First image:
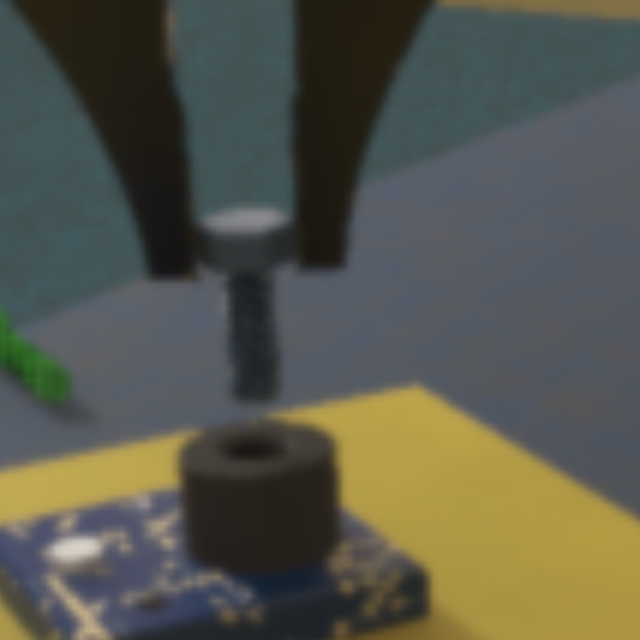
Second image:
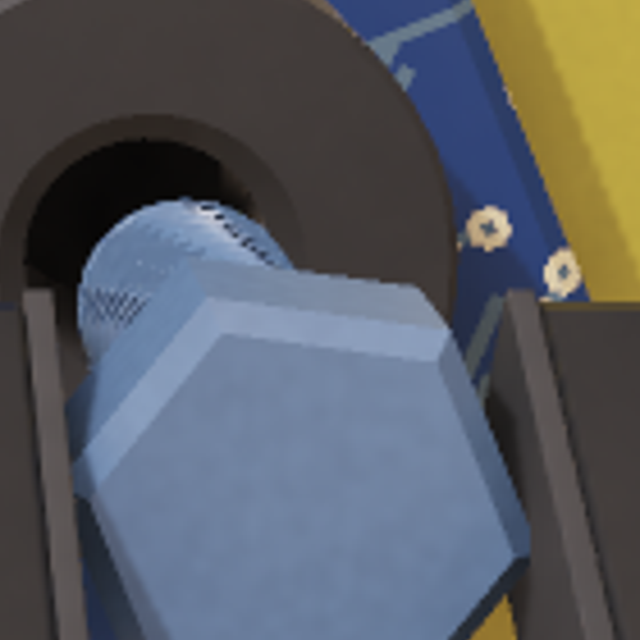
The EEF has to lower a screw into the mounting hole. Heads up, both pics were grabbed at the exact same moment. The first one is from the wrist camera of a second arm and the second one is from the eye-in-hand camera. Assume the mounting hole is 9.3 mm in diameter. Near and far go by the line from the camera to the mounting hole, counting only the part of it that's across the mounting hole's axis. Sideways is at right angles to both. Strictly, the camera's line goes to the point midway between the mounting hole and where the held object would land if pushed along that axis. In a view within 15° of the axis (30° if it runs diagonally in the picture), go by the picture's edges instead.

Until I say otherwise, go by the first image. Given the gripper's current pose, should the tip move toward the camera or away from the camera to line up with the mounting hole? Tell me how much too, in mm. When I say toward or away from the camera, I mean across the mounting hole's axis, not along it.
Toward, 0.5 mm
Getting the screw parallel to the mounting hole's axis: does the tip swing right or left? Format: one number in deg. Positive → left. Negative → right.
0
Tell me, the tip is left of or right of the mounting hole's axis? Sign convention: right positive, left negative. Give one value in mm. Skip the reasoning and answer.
0.3
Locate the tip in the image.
(255, 395)
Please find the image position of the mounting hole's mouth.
(256, 446)
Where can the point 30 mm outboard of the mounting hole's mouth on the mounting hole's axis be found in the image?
(243, 242)
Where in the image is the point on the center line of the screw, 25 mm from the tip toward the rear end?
(244, 224)
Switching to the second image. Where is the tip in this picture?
(185, 304)
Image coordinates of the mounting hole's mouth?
(150, 266)
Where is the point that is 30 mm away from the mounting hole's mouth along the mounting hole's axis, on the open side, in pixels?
(274, 513)
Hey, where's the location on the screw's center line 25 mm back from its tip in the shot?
(298, 522)
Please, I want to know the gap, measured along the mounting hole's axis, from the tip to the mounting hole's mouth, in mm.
7.4 mm
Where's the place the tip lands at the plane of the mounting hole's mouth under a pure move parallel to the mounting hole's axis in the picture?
(159, 253)
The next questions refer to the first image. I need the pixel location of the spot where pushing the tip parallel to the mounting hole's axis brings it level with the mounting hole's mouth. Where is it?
(259, 444)
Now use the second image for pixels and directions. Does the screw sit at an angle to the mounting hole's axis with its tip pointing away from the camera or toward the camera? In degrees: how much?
0°
